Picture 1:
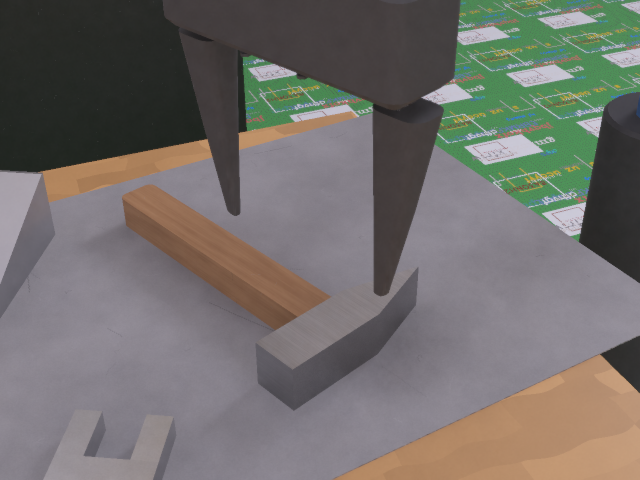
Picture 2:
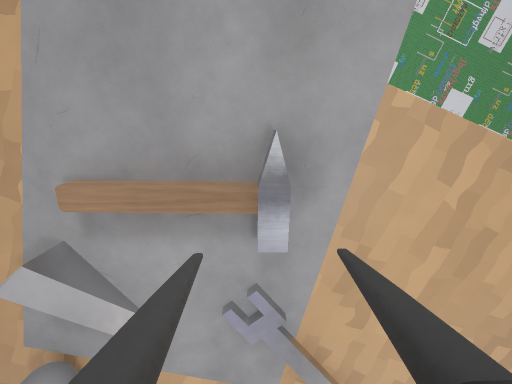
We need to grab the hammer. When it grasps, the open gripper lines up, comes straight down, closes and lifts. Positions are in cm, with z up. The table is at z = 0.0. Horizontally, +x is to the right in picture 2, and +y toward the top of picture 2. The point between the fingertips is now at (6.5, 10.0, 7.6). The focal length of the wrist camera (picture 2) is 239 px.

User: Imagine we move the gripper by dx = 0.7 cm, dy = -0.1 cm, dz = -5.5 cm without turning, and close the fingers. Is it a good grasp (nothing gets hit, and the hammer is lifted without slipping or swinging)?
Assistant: Yes.

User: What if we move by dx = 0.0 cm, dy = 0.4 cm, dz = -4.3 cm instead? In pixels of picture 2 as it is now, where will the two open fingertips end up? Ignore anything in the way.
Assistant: (212, 226) and (321, 222)

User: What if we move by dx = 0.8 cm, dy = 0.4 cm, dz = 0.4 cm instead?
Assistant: (212, 253) and (350, 248)

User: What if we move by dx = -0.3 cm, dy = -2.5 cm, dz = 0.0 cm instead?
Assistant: (201, 286) and (330, 282)

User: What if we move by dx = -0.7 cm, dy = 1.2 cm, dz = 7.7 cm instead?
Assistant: (140, 331) and (388, 323)

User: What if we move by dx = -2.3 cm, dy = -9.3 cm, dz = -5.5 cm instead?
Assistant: (196, 308) and (288, 306)

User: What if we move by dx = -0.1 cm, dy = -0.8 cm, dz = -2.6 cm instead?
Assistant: (208, 247) and (323, 243)

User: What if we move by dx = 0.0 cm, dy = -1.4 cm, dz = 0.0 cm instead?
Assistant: (204, 273) and (335, 268)

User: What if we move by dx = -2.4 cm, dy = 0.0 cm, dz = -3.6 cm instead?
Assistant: (183, 233) and (293, 229)
